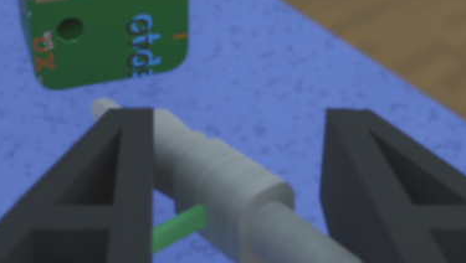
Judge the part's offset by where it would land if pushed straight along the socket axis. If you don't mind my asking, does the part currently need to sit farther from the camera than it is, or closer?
closer

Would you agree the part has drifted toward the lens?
No

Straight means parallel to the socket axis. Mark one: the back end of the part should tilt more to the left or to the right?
left

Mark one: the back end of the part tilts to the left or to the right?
right

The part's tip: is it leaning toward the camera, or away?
away
